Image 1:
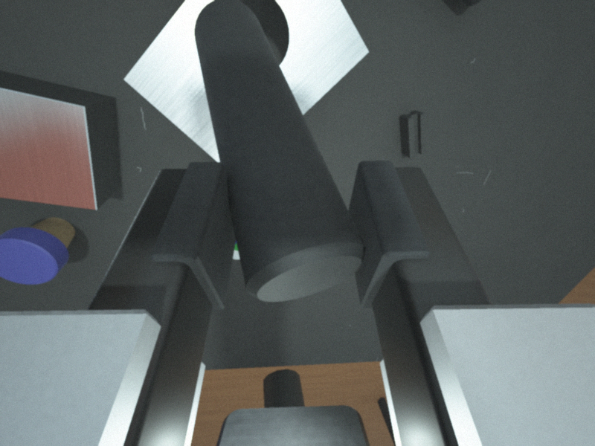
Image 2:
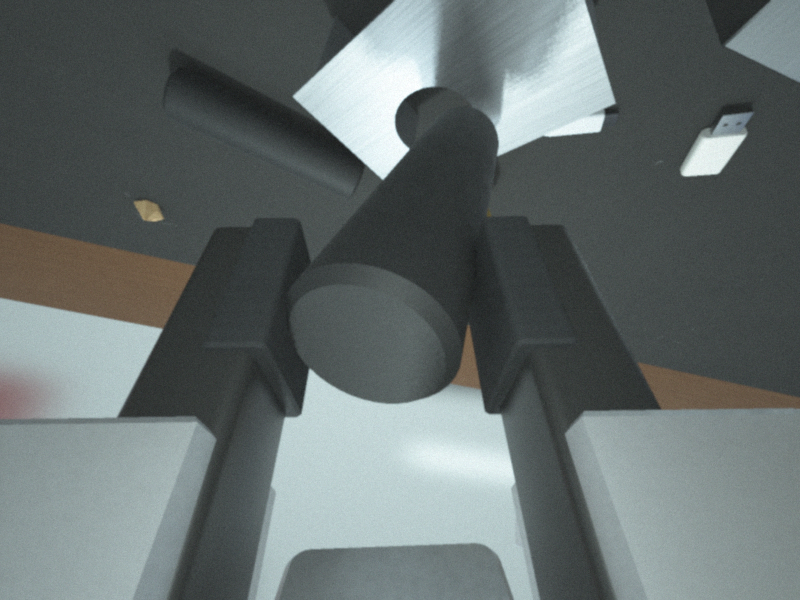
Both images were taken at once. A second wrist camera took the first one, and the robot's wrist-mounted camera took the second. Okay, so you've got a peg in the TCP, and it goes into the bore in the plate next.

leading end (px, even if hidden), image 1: x=229, y=37
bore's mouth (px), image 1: x=254, y=35
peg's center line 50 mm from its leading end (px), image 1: x=253, y=110
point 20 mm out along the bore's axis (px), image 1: x=256, y=31
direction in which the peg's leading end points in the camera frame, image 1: [-0.29, -0.83, 0.48]
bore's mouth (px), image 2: x=434, y=125
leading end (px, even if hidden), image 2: x=461, y=146
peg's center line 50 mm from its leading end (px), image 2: x=438, y=194
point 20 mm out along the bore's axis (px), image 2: x=429, y=162
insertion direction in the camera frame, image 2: [0.14, -0.91, 0.39]
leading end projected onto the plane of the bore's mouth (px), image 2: x=463, y=125
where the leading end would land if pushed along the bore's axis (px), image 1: x=230, y=39
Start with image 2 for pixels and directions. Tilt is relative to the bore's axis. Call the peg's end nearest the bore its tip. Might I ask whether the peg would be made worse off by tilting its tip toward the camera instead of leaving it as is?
No
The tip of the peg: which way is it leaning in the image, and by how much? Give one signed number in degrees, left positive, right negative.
-7°
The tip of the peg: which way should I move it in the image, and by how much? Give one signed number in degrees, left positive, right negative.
7°
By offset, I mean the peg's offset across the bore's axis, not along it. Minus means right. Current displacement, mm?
-11.4 mm
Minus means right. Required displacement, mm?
11.4 mm
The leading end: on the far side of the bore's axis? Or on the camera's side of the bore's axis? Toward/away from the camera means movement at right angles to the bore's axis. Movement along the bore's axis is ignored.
camera's side
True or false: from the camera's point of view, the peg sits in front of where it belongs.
True
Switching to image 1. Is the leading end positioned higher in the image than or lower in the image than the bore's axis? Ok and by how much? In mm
lower, 1.5 mm
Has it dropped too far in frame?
Yes
